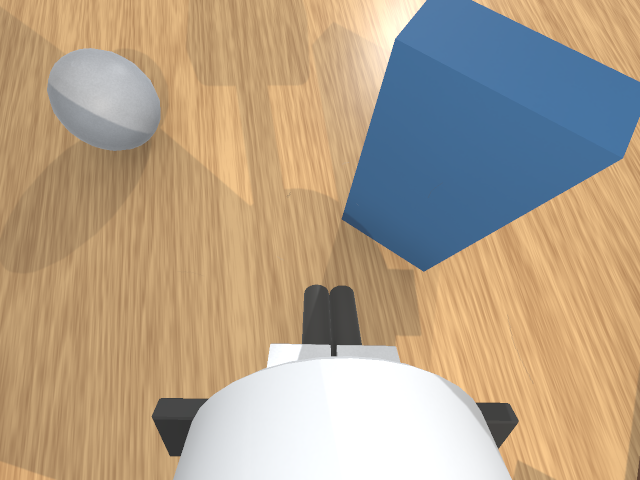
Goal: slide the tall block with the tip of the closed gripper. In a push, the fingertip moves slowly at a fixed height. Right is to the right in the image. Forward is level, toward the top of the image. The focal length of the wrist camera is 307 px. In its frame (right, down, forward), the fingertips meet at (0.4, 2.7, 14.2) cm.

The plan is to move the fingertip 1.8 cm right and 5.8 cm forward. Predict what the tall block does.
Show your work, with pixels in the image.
The push goes from (328, 297) to (361, 186).
In the image, it goes mostly up.
The center of mass is at (428, 182). Projected to the push's height, it's at (399, 219).
The push's line passes left of the center of mass.
Pushing up, left of the center of mass, turns it clockwise.
Answer: It slides, and turns clockwise by about 30° (seen from above).

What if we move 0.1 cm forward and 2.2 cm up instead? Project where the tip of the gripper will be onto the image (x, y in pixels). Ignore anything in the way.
(332, 287)

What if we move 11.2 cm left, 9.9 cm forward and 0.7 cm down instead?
(131, 122)
